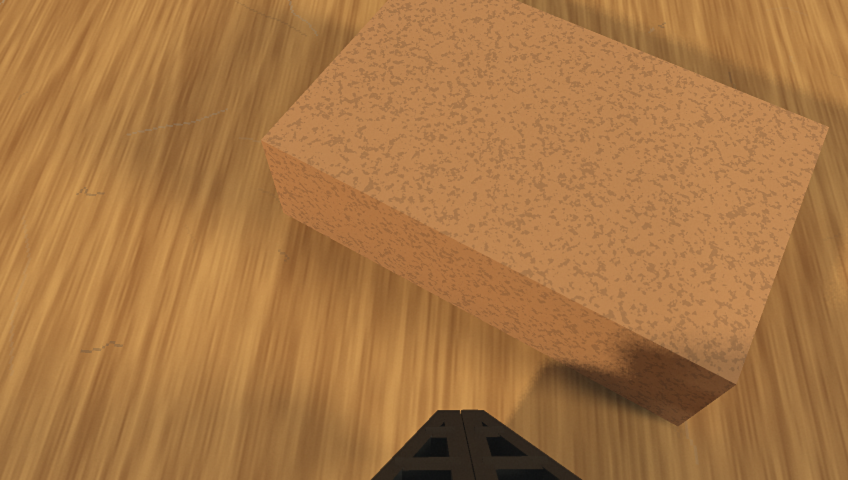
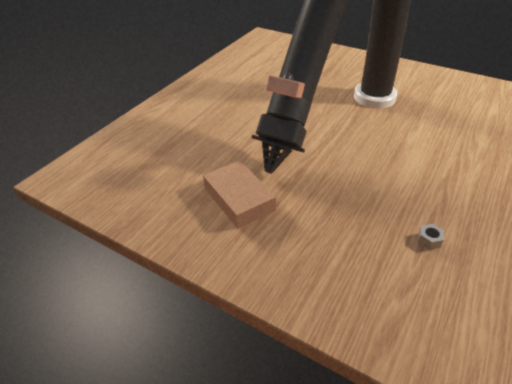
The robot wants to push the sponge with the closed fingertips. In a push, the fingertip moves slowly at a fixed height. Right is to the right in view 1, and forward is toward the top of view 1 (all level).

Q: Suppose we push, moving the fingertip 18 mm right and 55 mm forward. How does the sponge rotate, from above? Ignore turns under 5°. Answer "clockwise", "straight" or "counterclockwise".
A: straight
